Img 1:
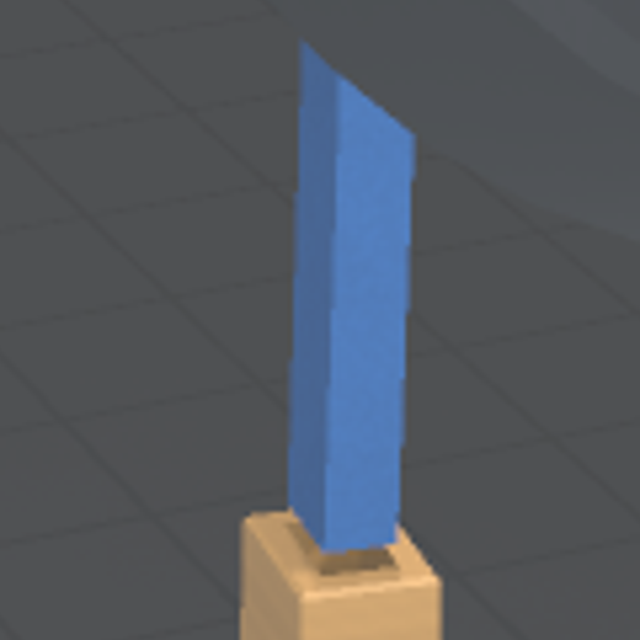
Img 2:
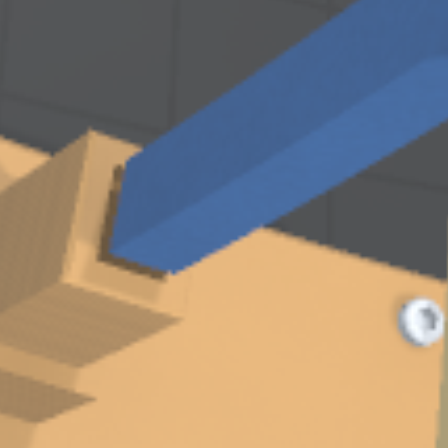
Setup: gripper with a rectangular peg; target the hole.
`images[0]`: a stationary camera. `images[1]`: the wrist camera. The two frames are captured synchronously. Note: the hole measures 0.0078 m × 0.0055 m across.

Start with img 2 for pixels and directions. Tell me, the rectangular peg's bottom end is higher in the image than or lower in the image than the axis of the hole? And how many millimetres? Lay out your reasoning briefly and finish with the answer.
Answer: Tip at [150, 216], hole at [139, 223]
Gap along the axis ≈ 1.7 mm
Pushed straight in, it lands at [139, 223]
Its miss has a component of 0.1 px down in the image
Scale that way ≈ 13.66 px/mm
Offset = 0.1 / 13.66 = 0.0 mm
So: 0.0 mm
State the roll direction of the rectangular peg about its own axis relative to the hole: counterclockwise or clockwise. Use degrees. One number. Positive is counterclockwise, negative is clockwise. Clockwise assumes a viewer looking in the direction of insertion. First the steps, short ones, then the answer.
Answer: Across its tip, its midline runs from [117, 206] to [182, 227]
Matched to the hole, that would run from [117, 206] to [182, 227]
So it's rolled about 0°
So: 0
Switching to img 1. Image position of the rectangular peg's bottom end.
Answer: [342, 523]
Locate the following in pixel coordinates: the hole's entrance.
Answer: [341, 545]
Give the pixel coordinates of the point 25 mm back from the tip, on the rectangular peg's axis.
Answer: [354, 184]
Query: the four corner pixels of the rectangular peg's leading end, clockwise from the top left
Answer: [287, 503], [360, 494], [397, 543], [323, 553]
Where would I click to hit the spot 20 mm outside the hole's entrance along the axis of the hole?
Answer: [351, 276]
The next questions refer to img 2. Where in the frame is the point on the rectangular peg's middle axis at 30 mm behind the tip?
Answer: [393, 64]
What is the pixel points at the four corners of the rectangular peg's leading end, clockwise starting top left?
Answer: [126, 159], [190, 181], [174, 274], [108, 253]
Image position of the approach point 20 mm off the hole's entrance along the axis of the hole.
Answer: [289, 132]
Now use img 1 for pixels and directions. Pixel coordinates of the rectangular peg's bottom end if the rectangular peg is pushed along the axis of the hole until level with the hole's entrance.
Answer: [341, 545]
